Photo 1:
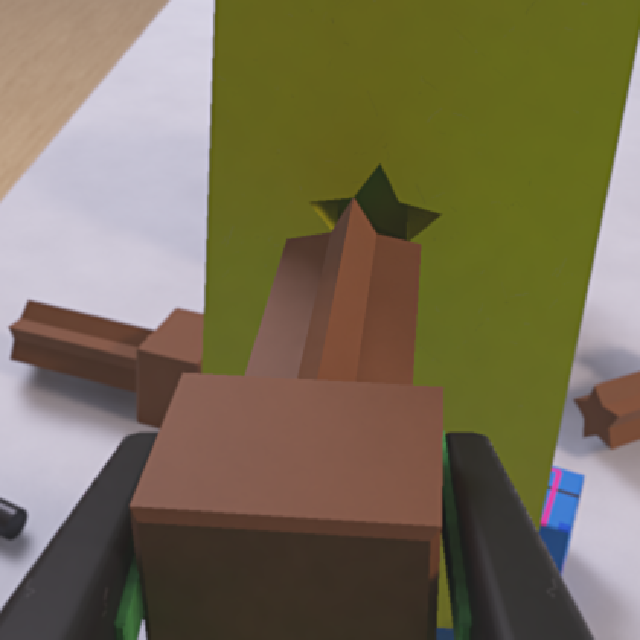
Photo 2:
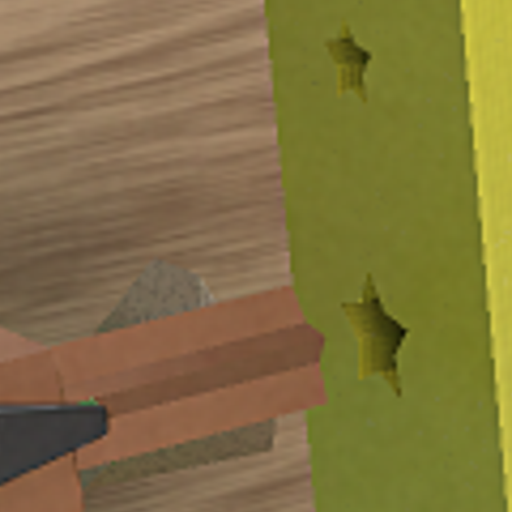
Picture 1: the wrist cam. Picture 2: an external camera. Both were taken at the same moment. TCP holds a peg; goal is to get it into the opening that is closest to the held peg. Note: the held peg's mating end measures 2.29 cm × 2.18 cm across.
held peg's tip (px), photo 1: (353, 260)
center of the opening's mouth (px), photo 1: (373, 227)
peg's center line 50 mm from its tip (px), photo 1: (318, 456)
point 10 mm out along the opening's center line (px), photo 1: (372, 252)
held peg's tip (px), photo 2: (302, 346)
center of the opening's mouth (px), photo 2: (375, 336)
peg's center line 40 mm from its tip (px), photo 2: (109, 397)
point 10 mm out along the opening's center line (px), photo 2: (328, 347)
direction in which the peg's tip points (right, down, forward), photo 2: [0.94, -0.19, 0.27]
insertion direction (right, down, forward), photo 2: [0.93, -0.15, 0.33]
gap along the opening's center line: 13.9 mm
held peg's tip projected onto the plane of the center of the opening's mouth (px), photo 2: (366, 331)
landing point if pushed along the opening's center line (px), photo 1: (356, 225)

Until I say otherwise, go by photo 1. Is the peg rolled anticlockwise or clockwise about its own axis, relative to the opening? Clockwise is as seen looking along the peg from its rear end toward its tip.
anticlockwise

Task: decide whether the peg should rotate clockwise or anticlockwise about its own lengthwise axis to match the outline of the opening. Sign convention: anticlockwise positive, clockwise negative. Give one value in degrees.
-5

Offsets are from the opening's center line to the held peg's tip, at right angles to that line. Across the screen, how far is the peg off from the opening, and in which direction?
3.1 mm to the left

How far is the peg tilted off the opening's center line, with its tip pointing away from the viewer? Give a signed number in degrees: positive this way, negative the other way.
-2
